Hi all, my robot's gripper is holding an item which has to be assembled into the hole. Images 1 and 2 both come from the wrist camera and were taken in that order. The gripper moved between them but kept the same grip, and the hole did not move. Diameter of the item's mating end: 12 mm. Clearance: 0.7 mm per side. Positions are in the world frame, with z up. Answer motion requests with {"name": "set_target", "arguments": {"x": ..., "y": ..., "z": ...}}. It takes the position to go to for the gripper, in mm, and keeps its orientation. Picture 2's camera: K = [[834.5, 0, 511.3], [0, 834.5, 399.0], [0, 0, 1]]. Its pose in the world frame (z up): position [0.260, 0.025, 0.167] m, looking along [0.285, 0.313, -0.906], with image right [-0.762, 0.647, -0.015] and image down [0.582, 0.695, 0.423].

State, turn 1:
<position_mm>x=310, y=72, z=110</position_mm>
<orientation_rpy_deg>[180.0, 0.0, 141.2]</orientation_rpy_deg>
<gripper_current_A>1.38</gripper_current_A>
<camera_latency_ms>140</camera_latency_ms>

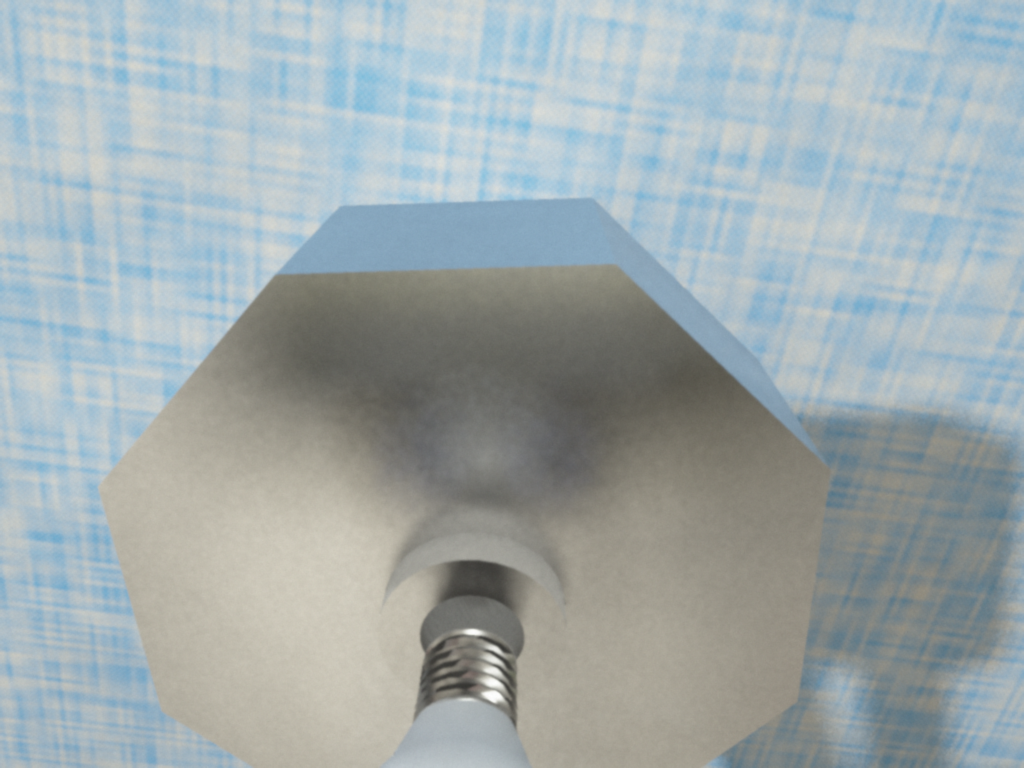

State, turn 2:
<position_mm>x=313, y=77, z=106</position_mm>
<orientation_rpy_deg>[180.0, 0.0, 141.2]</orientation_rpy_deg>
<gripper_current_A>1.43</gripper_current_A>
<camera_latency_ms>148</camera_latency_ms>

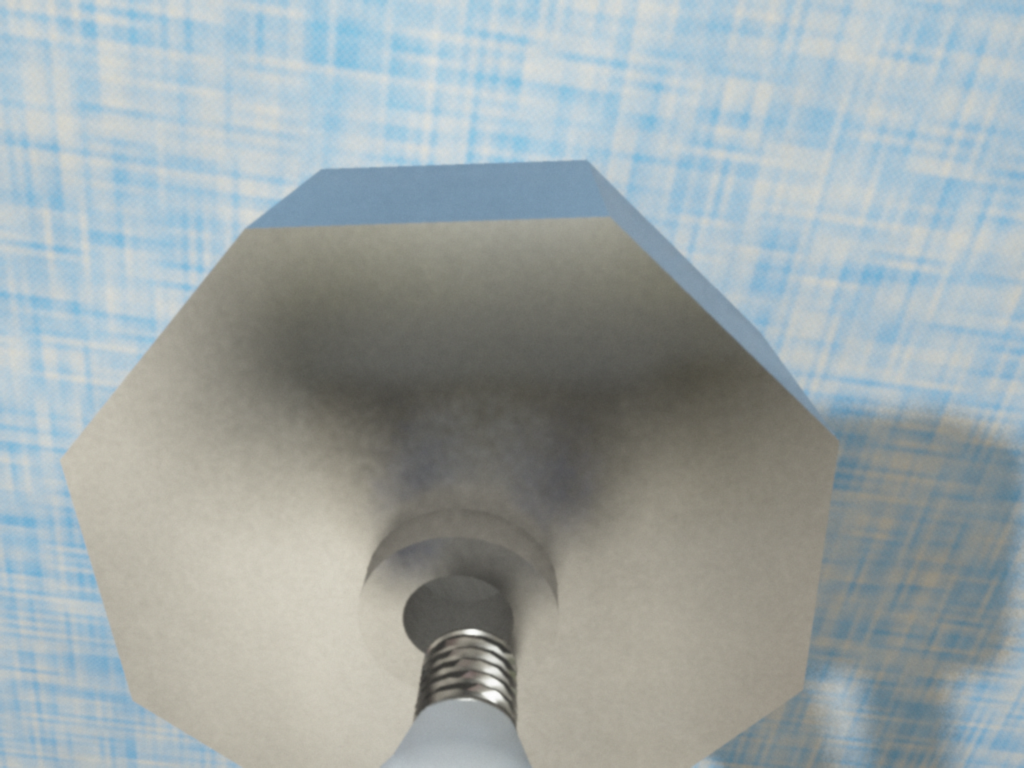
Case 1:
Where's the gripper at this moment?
x=313, y=77, z=106

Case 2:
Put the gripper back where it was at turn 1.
{"name": "set_target", "arguments": {"x": 310, "y": 72, "z": 110}}

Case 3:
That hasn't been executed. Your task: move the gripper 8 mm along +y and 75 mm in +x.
{"name": "set_target", "arguments": {"x": 388, "y": 85, "z": 106}}
